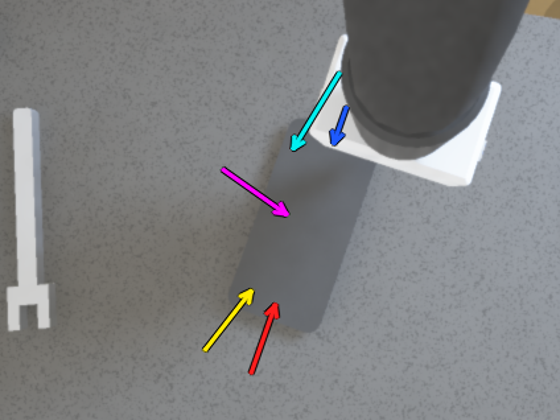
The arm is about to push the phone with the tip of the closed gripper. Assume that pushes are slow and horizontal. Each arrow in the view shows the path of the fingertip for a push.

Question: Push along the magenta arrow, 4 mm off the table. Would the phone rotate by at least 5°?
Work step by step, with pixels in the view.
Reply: The push goes from (223, 169) to (286, 214).
In the view, it goes mostly right.
The center of mass is at (305, 223).
The push's line passes through the center of mass.
Pushing right, through the center of mass, slides it with almost no turn.
Answer: No.
